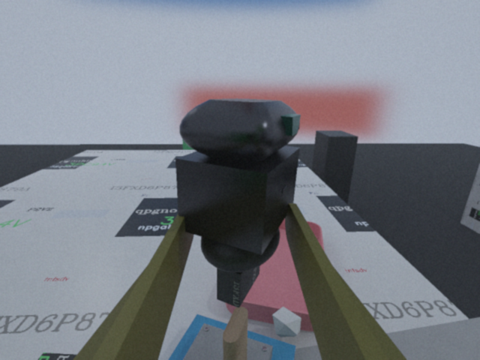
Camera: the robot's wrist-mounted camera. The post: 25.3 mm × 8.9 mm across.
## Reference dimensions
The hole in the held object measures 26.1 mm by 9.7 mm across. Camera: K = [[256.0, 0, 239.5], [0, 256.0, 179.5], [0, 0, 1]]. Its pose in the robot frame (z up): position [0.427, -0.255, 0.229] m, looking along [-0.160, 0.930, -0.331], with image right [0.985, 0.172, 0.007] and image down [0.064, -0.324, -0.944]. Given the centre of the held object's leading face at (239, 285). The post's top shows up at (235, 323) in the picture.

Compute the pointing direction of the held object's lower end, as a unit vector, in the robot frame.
[-0.03, 0.00, -1.00]
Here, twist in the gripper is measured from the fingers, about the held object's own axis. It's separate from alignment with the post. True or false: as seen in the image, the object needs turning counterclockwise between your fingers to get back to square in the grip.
True
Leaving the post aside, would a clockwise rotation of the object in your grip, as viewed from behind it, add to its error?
Yes
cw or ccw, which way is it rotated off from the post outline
cw
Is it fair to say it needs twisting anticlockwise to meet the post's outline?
Yes
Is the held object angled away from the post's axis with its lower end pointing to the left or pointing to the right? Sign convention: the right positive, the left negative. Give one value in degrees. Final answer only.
-1.6
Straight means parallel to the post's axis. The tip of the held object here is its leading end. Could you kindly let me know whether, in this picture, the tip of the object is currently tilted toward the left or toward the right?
The tip is tilted toward the left.
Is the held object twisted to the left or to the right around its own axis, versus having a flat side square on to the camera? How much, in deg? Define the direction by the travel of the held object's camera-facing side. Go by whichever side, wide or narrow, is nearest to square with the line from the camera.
23.1° left
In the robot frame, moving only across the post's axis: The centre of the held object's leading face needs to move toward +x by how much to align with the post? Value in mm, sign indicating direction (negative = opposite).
-1.3
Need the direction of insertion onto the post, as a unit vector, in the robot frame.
[0.00, 0.00, -1.00]
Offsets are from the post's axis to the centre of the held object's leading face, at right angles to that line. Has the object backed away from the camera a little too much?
Yes
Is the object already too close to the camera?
No
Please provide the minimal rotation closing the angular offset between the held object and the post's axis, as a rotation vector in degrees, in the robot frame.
[0, -2, 0]
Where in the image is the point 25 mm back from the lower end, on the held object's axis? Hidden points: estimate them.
(241, 247)
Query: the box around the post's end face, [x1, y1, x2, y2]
[222, 306, 247, 342]
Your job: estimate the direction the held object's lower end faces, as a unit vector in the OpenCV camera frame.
[-0.04, 0.94, 0.33]
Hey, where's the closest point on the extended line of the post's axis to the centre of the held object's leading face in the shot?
(236, 290)
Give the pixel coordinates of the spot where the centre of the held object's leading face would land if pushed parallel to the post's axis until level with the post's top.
(239, 318)
